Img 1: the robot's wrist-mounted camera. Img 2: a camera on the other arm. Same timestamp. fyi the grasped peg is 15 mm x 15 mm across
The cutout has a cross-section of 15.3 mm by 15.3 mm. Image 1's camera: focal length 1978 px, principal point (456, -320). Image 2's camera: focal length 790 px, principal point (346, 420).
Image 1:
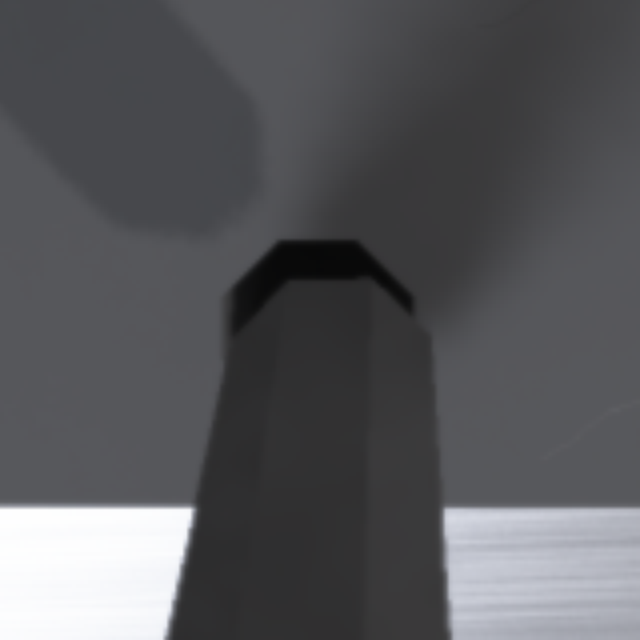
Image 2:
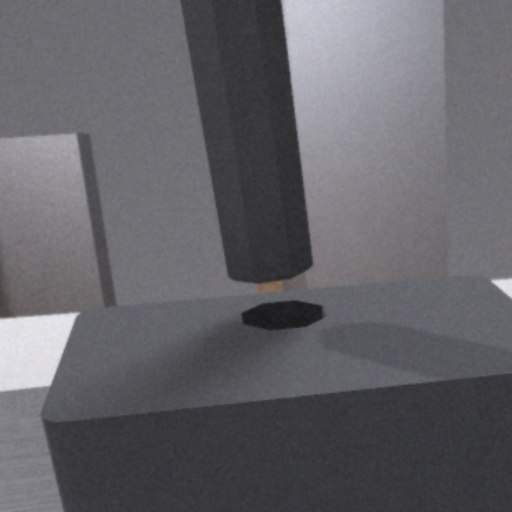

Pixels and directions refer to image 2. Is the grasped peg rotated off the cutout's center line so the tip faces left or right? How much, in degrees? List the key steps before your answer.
Tip at (270, 270)
30 mm back along its center line: (243, 90)
If it were straight, that would be at (255, 89)
The difference has a component of 12.0 px left
At about 6.23 px/mm, that's 12.0 / 6.23 = 1.9 mm
Its rear end leans asin(1.9 / 30) = 4° that way, so its tip points right
Final answer: right, 4°
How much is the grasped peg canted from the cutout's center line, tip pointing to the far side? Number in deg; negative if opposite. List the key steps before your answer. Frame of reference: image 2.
If it were straight, the grasped peg would be seen about 74° from end-on
It's seen about 74° from end-on
Its rear end leans 74 - 74 = 0°
Final answer: 0
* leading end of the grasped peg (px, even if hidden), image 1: (332, 374)
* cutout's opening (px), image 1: (318, 335)
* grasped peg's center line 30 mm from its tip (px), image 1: (318, 560)
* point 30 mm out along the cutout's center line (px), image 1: (272, 501)
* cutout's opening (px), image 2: (283, 314)
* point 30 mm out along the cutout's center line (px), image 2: (271, 143)
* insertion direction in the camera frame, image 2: [0.03, 0.89, 0.46]
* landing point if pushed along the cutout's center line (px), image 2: (273, 315)
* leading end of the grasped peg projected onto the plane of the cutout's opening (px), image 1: (341, 334)
